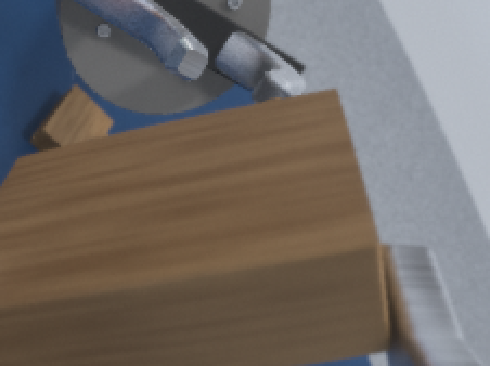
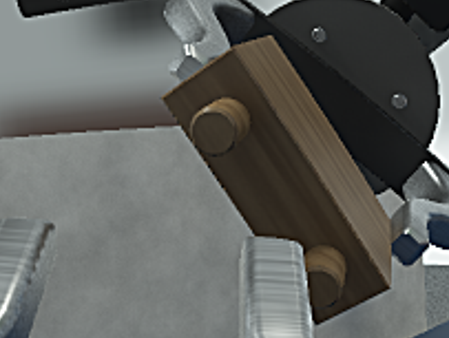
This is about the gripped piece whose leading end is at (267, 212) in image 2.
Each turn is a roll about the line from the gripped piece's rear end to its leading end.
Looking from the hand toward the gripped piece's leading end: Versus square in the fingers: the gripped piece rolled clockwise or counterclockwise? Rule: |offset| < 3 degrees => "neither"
Counterclockwise
